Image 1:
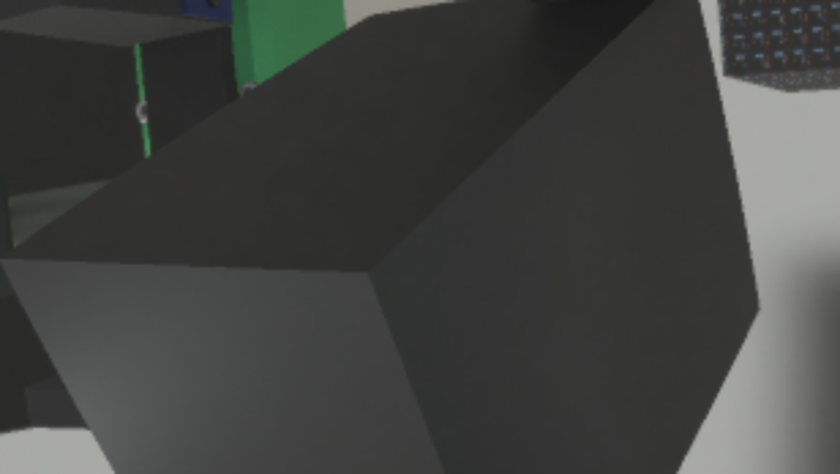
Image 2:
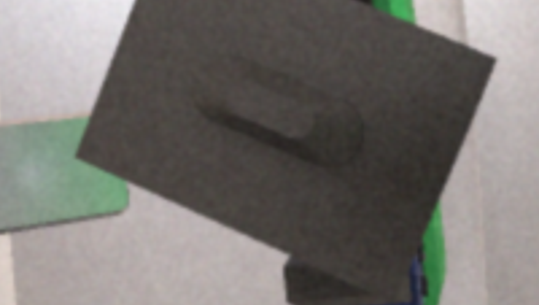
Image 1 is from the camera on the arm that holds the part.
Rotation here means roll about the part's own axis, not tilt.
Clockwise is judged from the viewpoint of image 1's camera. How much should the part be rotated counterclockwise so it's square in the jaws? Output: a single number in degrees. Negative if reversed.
-30
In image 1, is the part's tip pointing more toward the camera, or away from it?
Away
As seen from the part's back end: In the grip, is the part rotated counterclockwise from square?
Yes
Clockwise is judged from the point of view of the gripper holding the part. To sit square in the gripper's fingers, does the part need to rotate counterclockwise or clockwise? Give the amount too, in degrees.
30° clockwise
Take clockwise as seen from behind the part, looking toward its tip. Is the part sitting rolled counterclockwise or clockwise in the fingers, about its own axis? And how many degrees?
30° counterclockwise
